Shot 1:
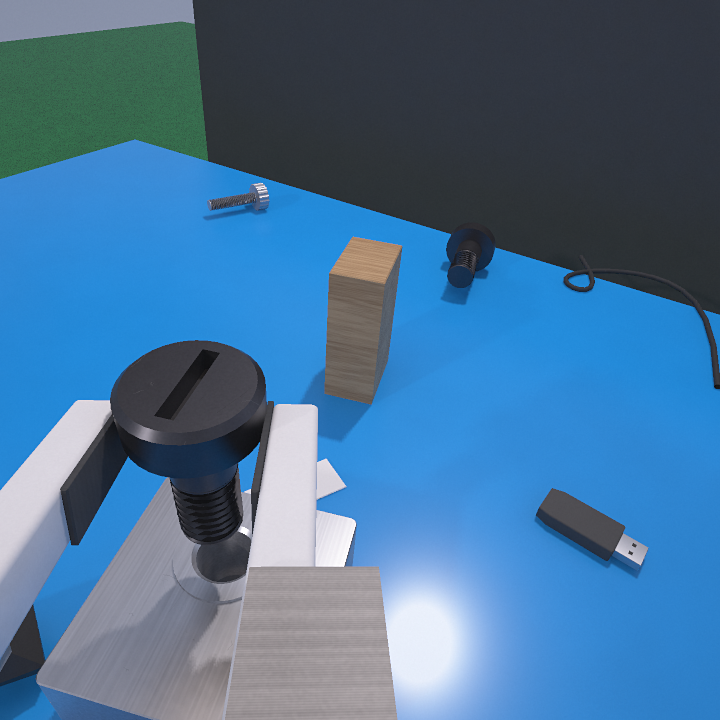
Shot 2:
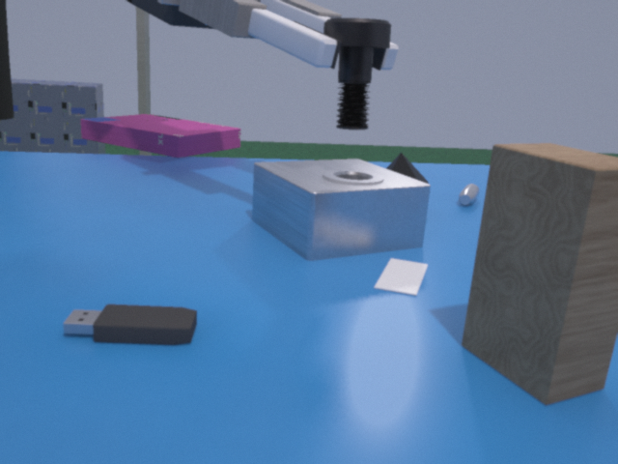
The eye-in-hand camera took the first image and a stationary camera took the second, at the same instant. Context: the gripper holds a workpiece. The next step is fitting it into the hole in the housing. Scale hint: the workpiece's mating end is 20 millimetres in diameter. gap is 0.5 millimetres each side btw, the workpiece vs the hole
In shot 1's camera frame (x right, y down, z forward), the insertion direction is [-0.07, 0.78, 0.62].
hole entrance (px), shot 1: (225, 552)
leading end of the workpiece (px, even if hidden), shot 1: (212, 519)
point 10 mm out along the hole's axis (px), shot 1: (223, 536)
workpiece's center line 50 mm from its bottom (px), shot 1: (193, 410)
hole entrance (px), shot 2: (353, 175)
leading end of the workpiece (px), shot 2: (352, 128)
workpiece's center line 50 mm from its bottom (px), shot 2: (356, 39)
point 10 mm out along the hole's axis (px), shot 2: (354, 158)
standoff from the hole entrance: 27.2 mm
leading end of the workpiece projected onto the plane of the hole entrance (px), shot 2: (348, 173)
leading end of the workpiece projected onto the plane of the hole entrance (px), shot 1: (219, 566)
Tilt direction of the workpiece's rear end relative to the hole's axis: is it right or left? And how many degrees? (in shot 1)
0 deg
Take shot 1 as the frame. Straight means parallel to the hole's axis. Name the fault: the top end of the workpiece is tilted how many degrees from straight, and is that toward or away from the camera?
2 degrees toward the camera
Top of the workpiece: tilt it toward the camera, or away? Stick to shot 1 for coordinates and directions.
Away
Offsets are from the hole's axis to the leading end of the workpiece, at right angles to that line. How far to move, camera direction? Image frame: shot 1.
4.9 mm away from the camera.
